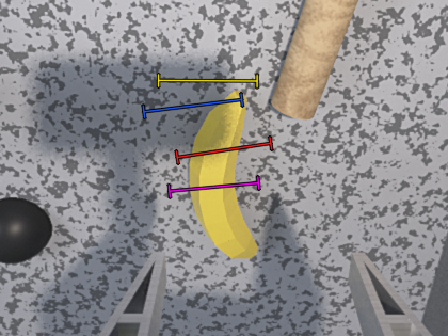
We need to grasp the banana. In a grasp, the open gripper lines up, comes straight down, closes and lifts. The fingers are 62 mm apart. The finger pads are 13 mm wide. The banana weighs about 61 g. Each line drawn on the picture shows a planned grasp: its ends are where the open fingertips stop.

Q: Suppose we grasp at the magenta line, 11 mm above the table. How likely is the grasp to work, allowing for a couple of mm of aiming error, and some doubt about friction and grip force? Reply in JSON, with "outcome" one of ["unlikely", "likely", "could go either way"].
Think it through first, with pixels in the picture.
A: Open fingertips: (169, 191) and (258, 182)
Way in: clear.
The fingers overlap it by 16 mm from their tips.
Width at the pads: 31 mm
Once gripped, the pads press on it head-on.
Weight: about 61 g
Center of mass: (220, 187), 6 mm horizontally from the middle of where it's gripped
The pads can hold that.
Answer: {"outcome": "likely"}
